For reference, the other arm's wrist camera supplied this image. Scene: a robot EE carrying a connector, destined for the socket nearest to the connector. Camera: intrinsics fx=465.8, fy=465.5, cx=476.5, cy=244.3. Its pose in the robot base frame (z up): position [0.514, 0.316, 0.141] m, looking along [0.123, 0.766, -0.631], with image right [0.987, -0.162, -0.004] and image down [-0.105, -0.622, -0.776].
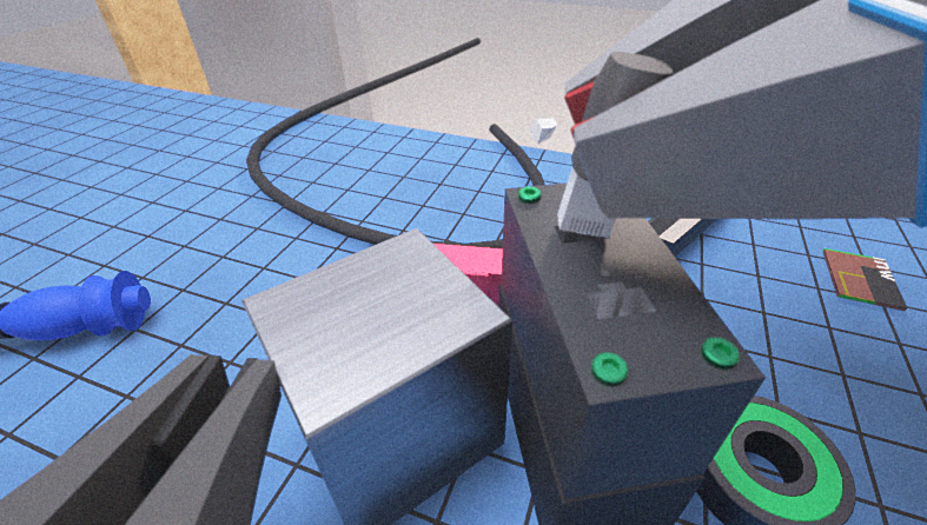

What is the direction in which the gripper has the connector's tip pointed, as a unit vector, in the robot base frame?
[-0.16, -0.01, -0.99]
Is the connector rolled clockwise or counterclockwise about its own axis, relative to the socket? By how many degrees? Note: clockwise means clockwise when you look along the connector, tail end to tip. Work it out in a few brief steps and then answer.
Across its tip, its midline runs from (558, 222) to (606, 230)
Matched to the socket, that would run from (559, 225) to (604, 227)
So it's rolled about 14° clockwise
So: Clockwise, 14 deg
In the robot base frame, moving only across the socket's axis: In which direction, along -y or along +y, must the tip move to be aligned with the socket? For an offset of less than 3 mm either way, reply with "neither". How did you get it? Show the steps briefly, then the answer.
Move right ≈ 0.1 mm, along [0.91, -0.42, 0.00]
Move farther from the camera ≈ -0.1 mm, along [0.42, 0.91, 0.00]
y: 0.1 × -0.42 + -0.1 × 0.91 = -0.1 mm
So: neither
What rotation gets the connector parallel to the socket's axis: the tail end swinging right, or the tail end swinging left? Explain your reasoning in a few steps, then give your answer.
Tip at (582, 226)
30 mm back along its center line: (625, 104)
If it were straight, that would be at (603, 104)
The difference has a component of 22.4 px right
At about 5.2 px/mm, that's 22.4 / 5.2 = 4.3 mm
Its tail end leans asin(4.3 / 30) = 8° that way, so its tip points left
So: Left
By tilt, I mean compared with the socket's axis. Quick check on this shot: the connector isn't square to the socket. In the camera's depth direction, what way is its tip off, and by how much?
Toward the camera, 4°
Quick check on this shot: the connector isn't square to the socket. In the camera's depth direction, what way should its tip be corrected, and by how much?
Away from the camera, 4°
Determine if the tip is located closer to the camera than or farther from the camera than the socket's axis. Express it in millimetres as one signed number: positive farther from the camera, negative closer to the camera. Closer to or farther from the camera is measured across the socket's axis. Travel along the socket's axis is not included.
0.1
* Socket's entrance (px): (581, 232)
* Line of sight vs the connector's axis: 59 deg
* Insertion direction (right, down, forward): [0.00, 0.78, 0.63]
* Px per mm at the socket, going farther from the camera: 2.5
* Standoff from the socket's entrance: 1.6 mm
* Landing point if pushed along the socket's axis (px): (581, 231)
